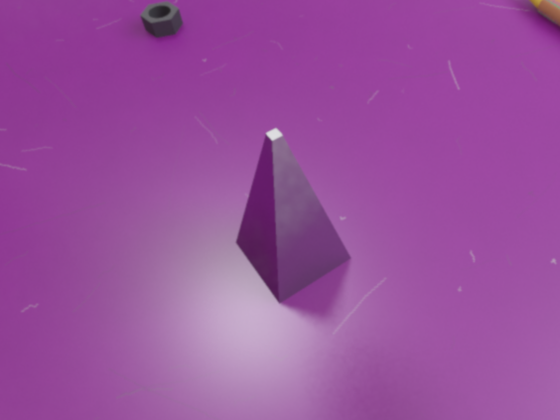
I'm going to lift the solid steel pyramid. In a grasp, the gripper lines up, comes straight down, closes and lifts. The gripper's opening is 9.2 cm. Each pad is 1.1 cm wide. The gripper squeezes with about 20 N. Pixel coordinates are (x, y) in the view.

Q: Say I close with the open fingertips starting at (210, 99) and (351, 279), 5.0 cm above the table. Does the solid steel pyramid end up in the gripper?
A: Yes
